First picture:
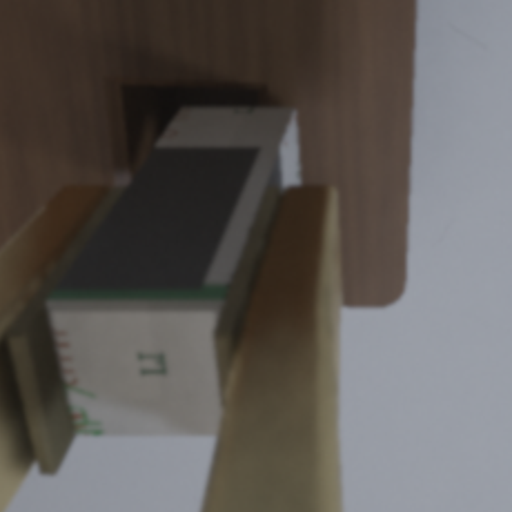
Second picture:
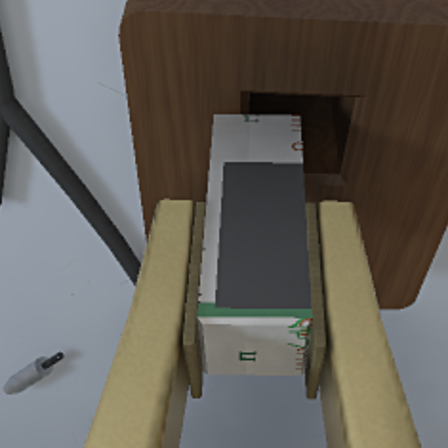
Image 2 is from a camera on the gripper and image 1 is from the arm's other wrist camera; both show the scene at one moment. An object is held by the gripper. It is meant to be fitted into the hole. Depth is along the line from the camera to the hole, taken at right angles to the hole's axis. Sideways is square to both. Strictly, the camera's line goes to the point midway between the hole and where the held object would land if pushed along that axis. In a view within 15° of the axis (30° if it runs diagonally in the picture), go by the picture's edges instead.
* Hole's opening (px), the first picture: x=190, y=153
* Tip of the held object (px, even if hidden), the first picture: x=244, y=155
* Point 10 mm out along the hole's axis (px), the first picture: x=173, y=181
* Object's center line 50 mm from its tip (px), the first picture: x=154, y=353
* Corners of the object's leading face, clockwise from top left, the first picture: x=189, y=110, x=291, y=110, x=297, y=199, x=199, y=199
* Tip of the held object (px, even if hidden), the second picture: x=256, y=145
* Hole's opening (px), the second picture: x=298, y=141
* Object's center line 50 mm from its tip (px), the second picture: x=254, y=332
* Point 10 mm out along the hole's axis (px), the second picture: x=299, y=171
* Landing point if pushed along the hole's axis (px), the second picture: x=256, y=142
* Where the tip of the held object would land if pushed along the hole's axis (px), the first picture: x=245, y=152
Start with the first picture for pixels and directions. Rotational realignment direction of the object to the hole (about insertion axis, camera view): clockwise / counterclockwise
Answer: clockwise
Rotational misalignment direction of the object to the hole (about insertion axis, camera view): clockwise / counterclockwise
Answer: counterclockwise
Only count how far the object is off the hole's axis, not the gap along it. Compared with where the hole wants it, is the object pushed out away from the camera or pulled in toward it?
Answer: Pulled in
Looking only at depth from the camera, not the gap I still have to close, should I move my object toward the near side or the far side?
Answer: Toward the far side.
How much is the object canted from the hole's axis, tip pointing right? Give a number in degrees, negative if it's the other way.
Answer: 0
